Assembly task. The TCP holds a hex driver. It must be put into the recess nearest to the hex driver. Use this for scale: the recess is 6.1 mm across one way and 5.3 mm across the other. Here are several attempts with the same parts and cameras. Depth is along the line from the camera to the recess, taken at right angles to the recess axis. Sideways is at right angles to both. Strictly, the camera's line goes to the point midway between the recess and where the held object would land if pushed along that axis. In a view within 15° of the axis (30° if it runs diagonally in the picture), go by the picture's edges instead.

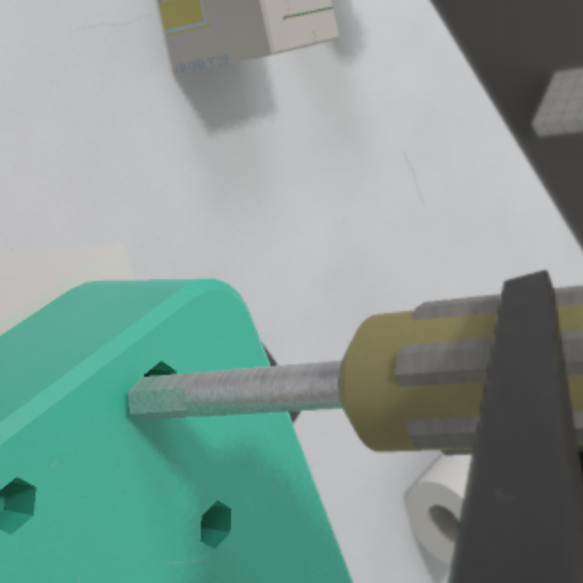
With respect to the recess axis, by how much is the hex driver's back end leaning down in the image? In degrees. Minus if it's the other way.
-6
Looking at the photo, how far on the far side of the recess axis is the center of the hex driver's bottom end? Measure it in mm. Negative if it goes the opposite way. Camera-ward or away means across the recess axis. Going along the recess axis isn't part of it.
-3
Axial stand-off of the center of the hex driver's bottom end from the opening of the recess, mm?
1 mm

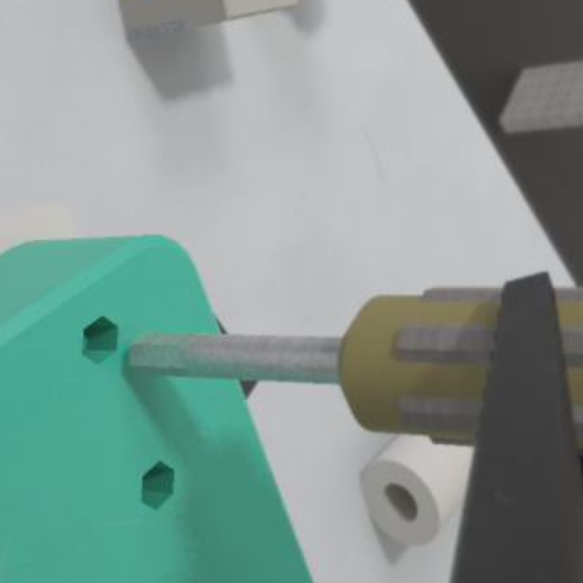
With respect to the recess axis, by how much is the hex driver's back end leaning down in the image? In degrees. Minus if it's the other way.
0
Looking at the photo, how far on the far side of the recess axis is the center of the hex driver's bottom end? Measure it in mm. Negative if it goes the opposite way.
5
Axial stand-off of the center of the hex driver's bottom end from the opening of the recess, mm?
2 mm

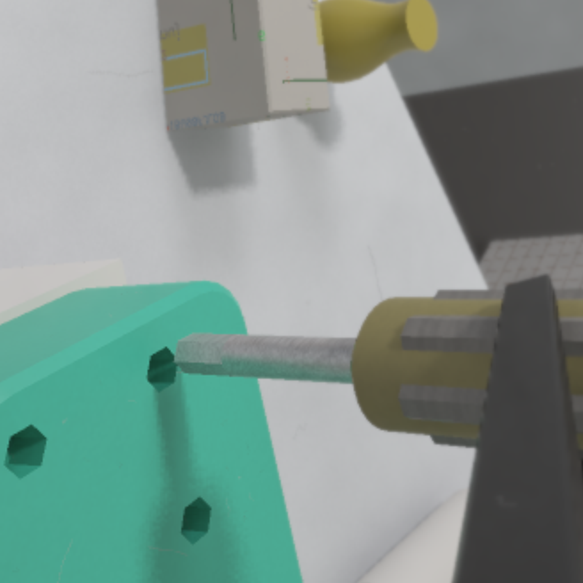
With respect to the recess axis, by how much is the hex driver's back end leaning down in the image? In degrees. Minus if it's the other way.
2
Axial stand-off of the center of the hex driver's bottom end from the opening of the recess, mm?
5 mm

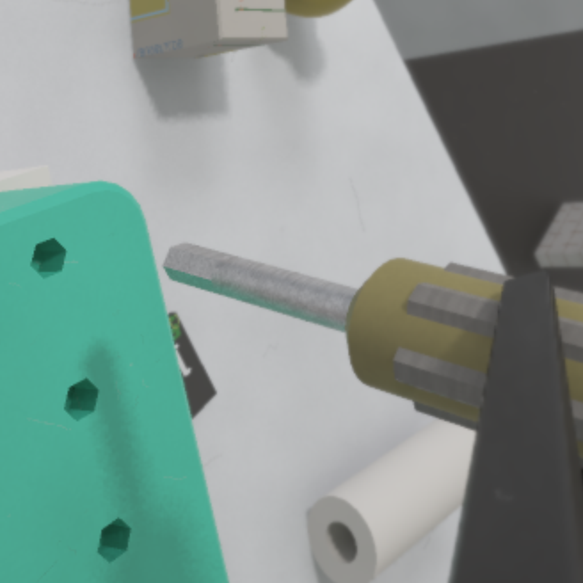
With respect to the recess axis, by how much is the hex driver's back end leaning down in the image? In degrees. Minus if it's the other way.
12
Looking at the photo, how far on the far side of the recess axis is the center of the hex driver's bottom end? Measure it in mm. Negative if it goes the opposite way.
4
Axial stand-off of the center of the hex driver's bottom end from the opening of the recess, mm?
25 mm

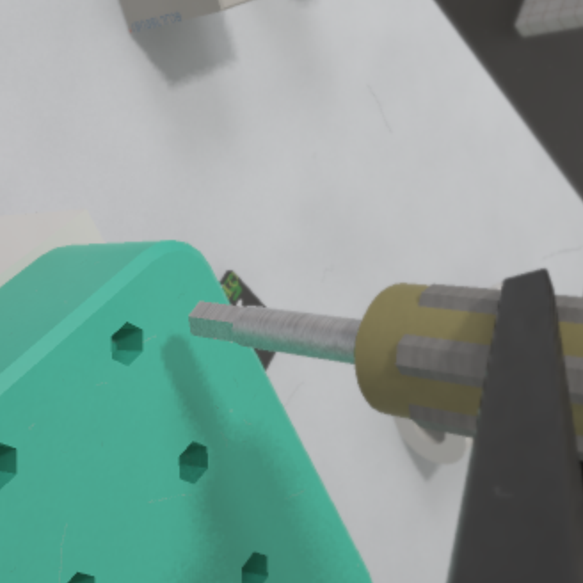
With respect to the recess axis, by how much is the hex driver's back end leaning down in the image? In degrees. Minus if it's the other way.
4
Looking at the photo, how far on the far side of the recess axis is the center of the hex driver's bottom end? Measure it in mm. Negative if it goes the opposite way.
4
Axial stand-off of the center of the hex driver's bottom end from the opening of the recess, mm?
10 mm

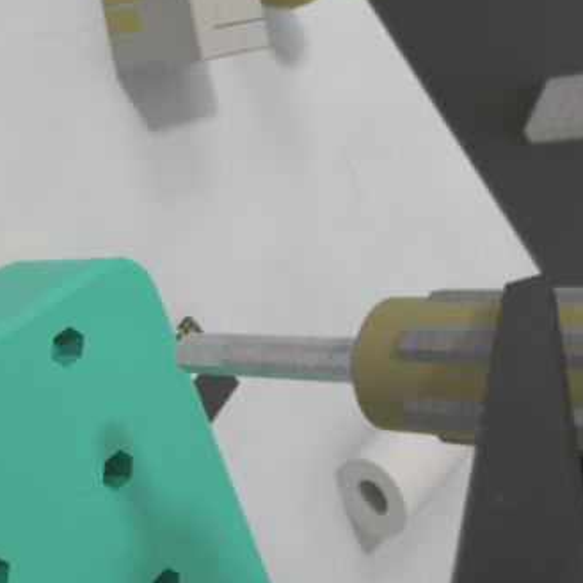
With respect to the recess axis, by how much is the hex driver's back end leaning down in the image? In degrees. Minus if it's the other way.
0
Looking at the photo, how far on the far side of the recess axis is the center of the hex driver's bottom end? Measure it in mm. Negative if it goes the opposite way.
0
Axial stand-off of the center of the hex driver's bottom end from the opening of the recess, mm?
28 mm

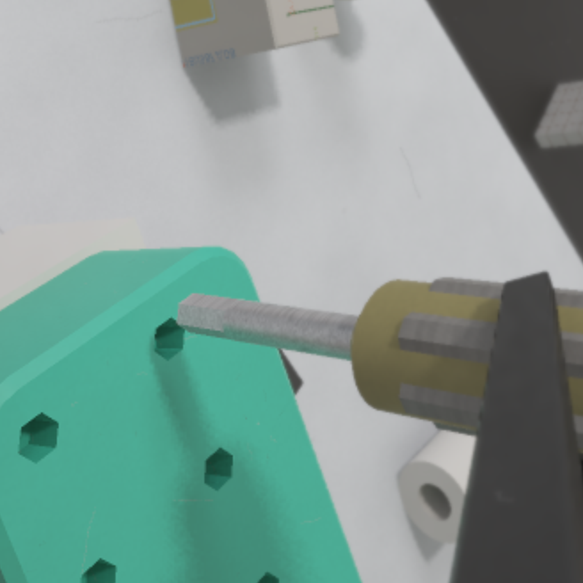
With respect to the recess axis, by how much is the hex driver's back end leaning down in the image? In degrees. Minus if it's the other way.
5
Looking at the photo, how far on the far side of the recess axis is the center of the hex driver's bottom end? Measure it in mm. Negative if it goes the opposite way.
-4
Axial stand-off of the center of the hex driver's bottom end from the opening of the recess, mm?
9 mm

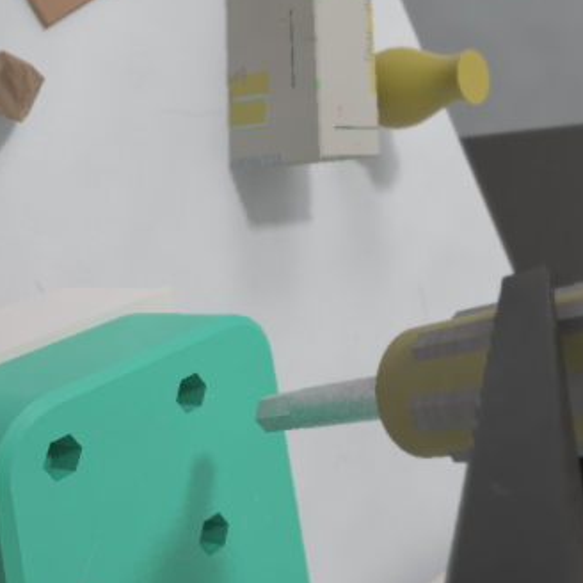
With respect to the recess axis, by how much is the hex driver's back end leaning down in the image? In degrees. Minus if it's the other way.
-6
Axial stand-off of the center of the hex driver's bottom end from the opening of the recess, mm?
18 mm
